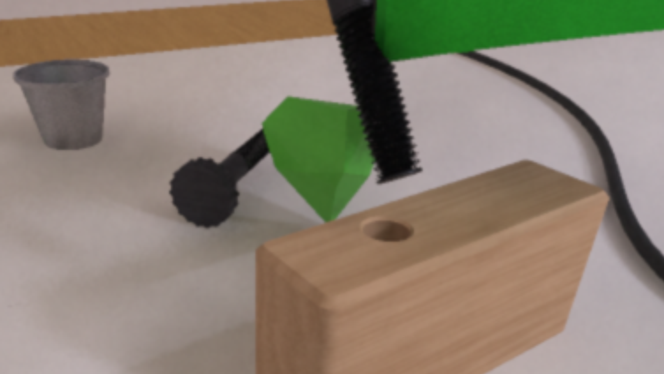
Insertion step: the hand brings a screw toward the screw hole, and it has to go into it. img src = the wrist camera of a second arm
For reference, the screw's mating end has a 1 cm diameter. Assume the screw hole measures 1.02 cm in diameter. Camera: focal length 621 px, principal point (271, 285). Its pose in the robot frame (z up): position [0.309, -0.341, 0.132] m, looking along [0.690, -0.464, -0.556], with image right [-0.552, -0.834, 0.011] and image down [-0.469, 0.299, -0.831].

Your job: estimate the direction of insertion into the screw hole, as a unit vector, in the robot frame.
[0.00, 0.00, -1.00]

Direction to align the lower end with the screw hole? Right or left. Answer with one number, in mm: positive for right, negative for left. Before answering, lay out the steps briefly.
Lower end at (400, 178), screw hole at (386, 228)
Gap along the axis ≈ 12.2 mm
Pushed straight in, it lands at (392, 231)
Its miss has a component of 6.2 px right
Scale that way ≈ 4.73 px/mm
Offset = 6.2 / 4.73 = 1.3 mm
=> -1.3

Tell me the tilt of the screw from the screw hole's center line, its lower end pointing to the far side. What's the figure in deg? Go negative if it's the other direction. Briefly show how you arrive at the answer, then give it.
If it were straight, the screw would be seen about 67° from end-on
It's seen about 92° from end-on
Its rear end leans 92 - 67 = 25° to the far side, so its lower end points to the near side
=> -25

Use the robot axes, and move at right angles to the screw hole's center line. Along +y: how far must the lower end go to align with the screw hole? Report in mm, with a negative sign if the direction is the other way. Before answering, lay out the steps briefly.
Move right ≈ -1.3 mm, along [-0.72, -0.69, 0.00]
Move to the far side ≈ 0.8 mm, along [0.69, -0.72, 0.00]
y: -1.3 × -0.69 + 0.8 × -0.72 = 0.3 mm
=> 0.3

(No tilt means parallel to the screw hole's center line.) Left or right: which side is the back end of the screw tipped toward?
Left

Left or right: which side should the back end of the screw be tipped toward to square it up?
Right

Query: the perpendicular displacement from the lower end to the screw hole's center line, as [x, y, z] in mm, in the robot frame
[1.5, 0.3, 0.0]

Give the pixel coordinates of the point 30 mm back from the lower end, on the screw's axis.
(360, 32)

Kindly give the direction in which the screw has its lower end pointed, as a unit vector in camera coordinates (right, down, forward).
[0.28, 0.96, 0.07]

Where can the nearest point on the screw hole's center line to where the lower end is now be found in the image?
(393, 175)

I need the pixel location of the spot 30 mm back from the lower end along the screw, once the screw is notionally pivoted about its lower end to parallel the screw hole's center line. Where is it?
(421, 20)
